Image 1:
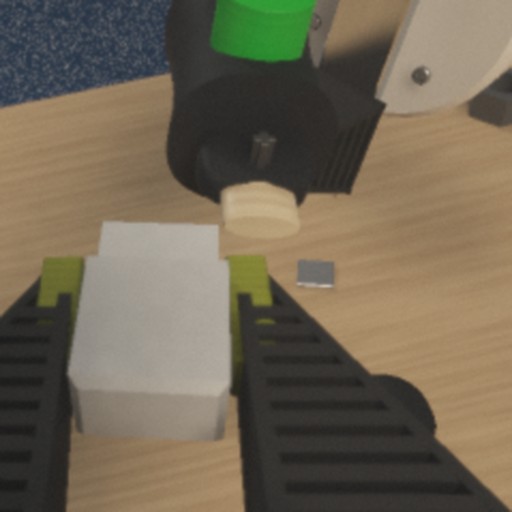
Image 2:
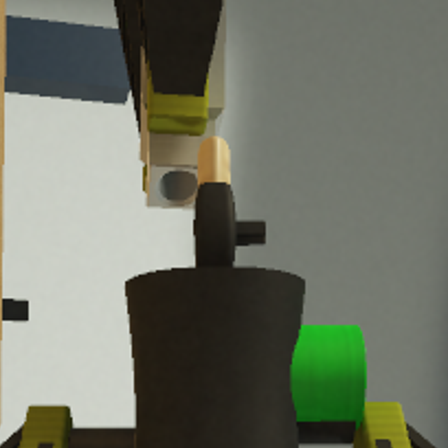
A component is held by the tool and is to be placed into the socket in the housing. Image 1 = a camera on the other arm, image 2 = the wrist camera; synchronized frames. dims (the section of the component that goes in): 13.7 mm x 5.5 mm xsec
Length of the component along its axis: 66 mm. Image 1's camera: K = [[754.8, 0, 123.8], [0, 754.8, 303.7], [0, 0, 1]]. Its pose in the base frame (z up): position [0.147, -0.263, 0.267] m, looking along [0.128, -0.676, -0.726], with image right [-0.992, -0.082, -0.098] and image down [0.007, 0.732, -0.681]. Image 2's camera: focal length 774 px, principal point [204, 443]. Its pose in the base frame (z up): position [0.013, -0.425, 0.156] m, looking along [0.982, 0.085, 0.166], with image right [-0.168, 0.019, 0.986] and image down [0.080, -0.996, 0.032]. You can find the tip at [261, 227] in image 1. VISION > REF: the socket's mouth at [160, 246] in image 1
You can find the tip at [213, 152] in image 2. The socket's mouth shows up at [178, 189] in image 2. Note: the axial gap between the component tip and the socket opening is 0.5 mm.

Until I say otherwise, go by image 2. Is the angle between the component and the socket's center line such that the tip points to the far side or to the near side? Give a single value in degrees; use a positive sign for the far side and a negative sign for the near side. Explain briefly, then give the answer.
Tip at [213, 152]
30 mm back along its center line: [215, 325]
If it were straight, that would be at [211, 323]
The difference has a component of 2.4 px to the far side
At about 1.4 px/mm, that's 2.4 / 1.4 = 1.7 mm
Its rear end leans asin(1.7 / 30) = 3° that way, so its tip points to the near side
So: -3
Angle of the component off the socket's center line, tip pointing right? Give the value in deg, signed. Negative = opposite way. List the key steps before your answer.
Tip at [213, 152]
30 mm back along its center line: [215, 325]
If it were straight, that would be at [211, 323]
The difference has a component of 3.9 px right
At about 5.88 px/mm, that's 3.9 / 5.88 = 0.7 mm
Its rear end leans asin(0.7 / 30) = 1° that way, so its tip points left
So: -1
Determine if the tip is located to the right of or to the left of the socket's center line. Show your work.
Tip at [213, 152], socket at [178, 189]
Gap along the axis ≈ 0.5 mm
Pushed straight in, it lands at [213, 149]
Its miss has a component of 34.9 px right
Scale that way ≈ 5.46 px/mm
Offset = 34.9 / 5.46 = 6.4 mm
So: right
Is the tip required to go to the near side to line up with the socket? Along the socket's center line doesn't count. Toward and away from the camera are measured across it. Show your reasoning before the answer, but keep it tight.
Image 2: tip at [213, 152], socket at [178, 189]
Image 1: tip at [261, 227], socket at [160, 246]
Let g be the gap along the axis, d the offset away from image 2's camera, and s the offset to the right in image 2
s ≈ 6.4 mm
In image 2 it looks -6.3 mm out along the axis: 0.92 g + 0.39 d - 0.01 s = -6.3
In image 1 it looks 17.4 mm across the axis (right is positive): -1.0 d + 0.03 s = 17.4
Solving: g = 0.5 mm, d = -17.2 mm
So: no
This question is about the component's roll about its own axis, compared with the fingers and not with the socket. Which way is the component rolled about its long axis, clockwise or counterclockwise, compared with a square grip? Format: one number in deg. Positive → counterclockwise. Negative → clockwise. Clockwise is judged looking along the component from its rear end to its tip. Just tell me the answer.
0
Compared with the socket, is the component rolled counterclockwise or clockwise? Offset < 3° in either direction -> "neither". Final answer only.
counterclockwise
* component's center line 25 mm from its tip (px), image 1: [249, 140]
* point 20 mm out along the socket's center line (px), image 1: [165, 178]
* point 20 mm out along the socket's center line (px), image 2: [176, 290]
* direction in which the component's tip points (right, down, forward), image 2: [-0.01, -1.00, 0.03]
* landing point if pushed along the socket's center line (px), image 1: [261, 229]
